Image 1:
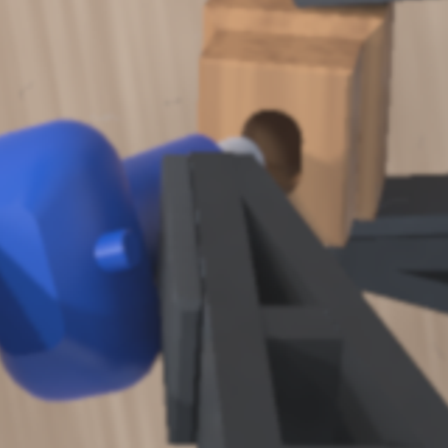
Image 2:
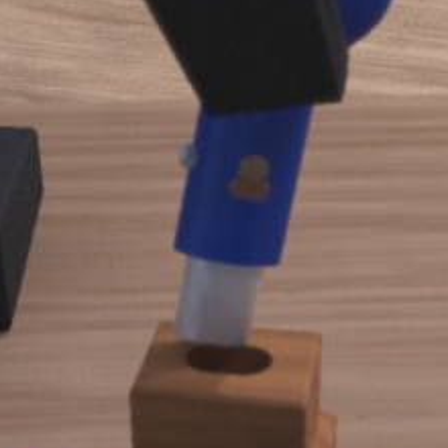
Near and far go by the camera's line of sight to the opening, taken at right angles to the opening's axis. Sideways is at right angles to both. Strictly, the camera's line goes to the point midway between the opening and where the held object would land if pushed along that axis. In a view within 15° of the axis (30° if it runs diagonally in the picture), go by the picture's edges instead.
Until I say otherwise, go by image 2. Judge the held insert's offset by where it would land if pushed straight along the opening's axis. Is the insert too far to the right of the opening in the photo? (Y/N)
N

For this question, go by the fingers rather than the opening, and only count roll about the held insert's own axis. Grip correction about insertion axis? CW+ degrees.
+18°

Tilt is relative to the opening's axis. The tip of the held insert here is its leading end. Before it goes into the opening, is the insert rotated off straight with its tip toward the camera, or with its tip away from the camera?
It's rotated with its tip toward the camera.

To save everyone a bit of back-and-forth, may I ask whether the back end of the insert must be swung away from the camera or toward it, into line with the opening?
Toward

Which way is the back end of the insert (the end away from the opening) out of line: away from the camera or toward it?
Away from the camera

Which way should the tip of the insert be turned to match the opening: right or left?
Right

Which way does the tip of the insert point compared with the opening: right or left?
Left

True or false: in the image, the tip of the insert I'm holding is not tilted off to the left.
False

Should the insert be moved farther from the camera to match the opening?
No

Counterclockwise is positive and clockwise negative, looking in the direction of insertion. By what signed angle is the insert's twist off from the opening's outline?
+21°

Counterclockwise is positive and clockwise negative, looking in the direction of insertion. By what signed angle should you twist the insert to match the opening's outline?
-21°
